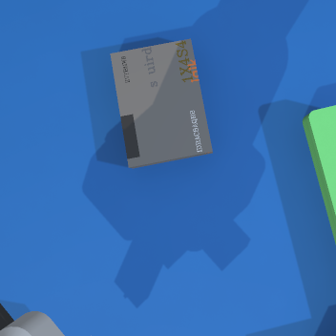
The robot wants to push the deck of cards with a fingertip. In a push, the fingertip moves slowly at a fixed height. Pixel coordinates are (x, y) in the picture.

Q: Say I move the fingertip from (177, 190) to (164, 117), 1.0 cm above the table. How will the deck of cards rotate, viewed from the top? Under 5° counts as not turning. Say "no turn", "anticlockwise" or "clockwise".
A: no turn
